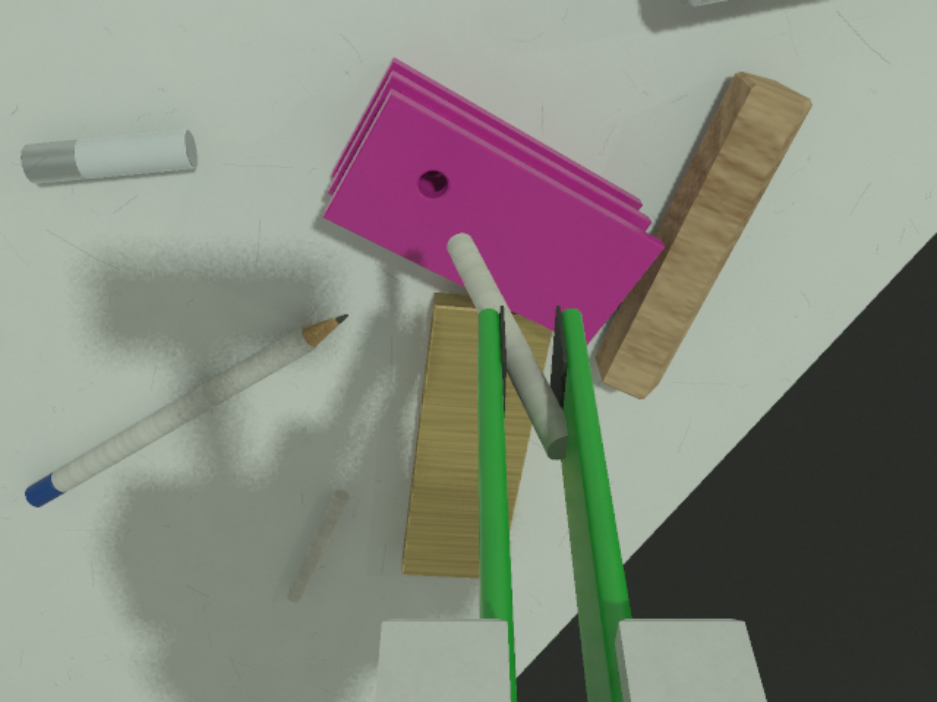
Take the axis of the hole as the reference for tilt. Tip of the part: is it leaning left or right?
Left.
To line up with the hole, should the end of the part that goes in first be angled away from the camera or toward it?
away
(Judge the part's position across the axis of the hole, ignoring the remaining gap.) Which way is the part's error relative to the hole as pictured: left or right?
Right
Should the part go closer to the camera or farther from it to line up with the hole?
Farther
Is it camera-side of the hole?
Yes.
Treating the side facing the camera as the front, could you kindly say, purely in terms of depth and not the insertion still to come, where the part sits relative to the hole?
In front of it
